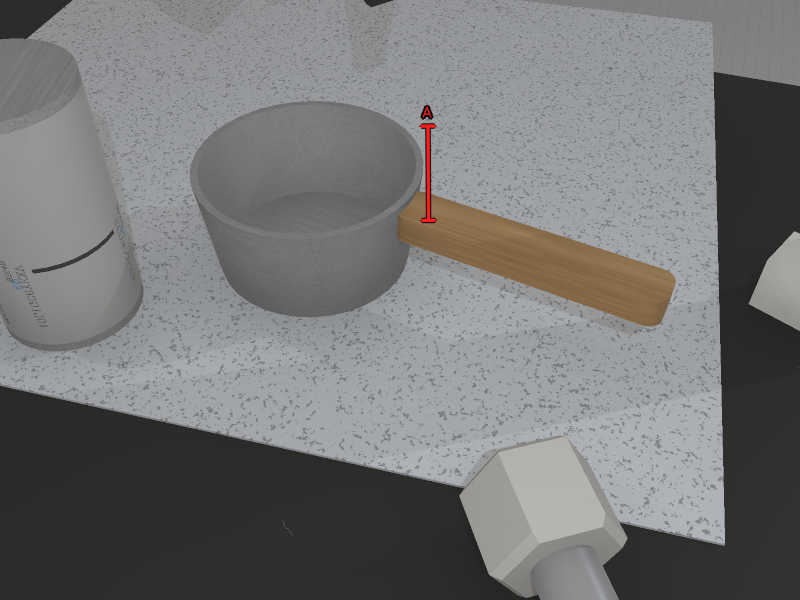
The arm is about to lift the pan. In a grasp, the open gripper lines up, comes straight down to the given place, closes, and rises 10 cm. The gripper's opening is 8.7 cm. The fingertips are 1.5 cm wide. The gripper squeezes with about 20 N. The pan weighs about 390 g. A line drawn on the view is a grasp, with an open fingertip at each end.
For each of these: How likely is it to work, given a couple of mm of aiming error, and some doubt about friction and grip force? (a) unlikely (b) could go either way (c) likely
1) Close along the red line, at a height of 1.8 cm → a
